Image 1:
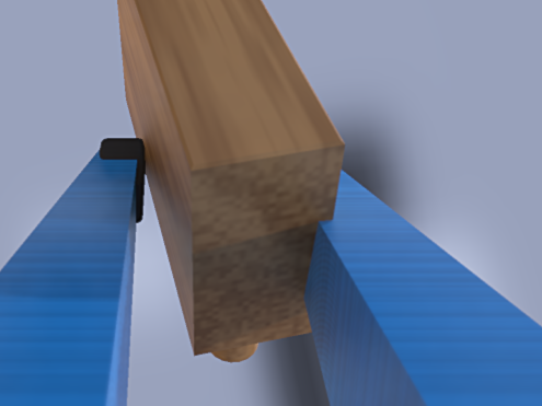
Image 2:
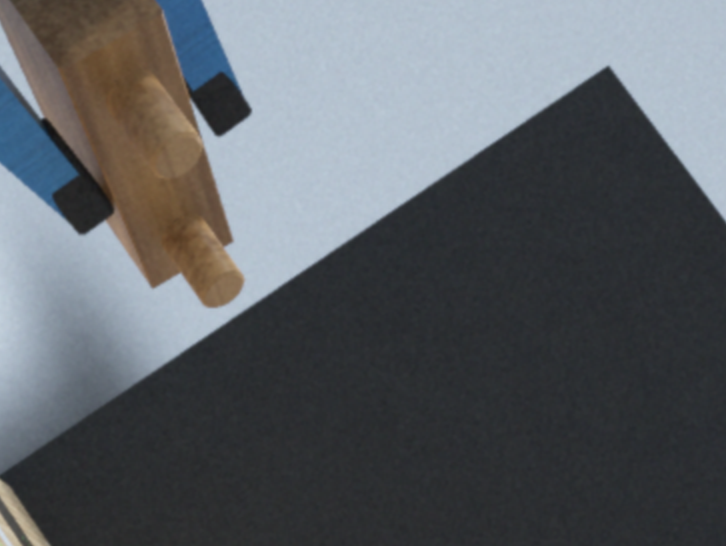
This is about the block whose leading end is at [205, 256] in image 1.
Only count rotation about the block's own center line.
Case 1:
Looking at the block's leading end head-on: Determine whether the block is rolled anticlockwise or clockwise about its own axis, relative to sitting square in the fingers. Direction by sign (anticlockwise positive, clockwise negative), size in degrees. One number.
-11
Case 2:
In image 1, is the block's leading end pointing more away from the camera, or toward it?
away
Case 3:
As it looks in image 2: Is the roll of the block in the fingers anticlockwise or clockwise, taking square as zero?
clockwise
